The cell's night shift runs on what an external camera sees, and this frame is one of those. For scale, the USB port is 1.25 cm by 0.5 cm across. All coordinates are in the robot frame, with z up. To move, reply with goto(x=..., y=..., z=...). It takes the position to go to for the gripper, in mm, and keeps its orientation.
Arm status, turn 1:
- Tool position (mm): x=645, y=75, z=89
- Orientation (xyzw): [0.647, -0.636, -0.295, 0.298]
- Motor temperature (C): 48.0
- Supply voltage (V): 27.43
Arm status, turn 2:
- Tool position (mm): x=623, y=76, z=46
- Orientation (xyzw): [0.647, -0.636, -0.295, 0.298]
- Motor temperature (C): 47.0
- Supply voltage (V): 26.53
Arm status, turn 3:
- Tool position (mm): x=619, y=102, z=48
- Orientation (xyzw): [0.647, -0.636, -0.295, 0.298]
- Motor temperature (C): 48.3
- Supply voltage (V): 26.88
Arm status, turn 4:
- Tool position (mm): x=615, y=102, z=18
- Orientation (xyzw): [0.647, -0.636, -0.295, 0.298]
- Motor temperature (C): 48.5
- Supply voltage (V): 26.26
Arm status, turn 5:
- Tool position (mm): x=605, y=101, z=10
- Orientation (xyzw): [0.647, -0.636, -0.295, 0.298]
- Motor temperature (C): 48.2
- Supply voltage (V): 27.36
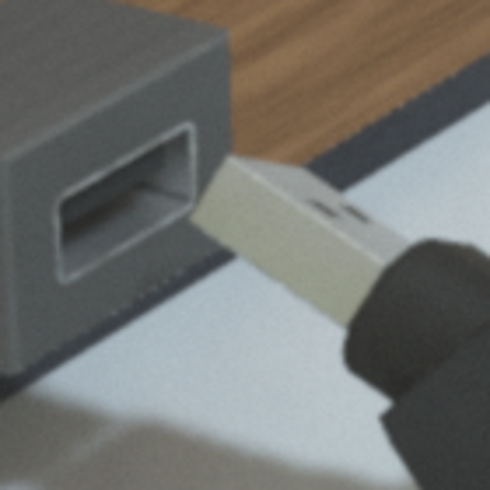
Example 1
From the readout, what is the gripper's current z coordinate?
10
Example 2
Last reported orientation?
[0.647, -0.636, -0.295, 0.298]
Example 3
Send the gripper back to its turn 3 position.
goto(x=619, y=102, z=48)
